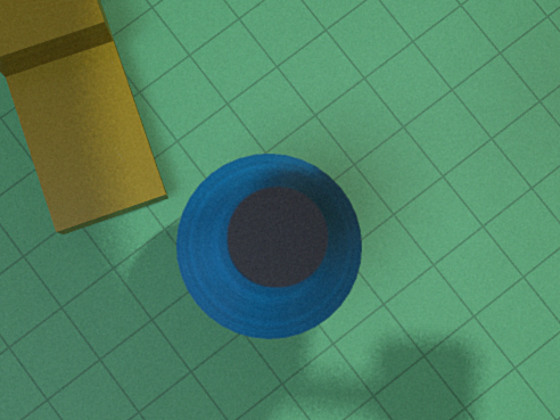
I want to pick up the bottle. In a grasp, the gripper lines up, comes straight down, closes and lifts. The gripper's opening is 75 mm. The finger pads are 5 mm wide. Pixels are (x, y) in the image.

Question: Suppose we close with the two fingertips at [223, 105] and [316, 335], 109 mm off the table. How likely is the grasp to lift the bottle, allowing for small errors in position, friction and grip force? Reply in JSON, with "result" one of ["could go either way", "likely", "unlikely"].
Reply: {"result": "likely"}
